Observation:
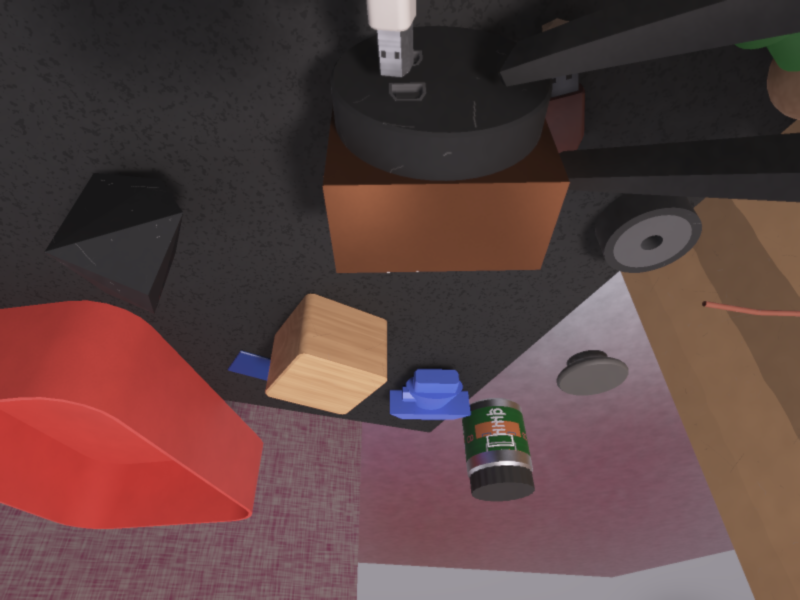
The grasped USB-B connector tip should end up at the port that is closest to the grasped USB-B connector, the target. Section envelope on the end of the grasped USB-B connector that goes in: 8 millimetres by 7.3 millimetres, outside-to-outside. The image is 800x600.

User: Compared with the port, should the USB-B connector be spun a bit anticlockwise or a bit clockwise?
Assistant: anticlockwise
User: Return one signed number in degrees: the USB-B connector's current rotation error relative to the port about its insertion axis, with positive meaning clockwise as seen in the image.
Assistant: 16
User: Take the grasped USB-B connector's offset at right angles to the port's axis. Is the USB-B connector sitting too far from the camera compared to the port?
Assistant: Yes
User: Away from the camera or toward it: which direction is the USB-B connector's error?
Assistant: Away from the camera.
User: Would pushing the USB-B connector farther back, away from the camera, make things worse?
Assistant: Yes
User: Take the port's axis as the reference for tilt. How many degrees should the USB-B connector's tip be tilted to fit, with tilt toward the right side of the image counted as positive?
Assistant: -3°
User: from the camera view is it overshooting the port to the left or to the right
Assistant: to the left
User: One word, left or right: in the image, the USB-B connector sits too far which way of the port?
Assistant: left
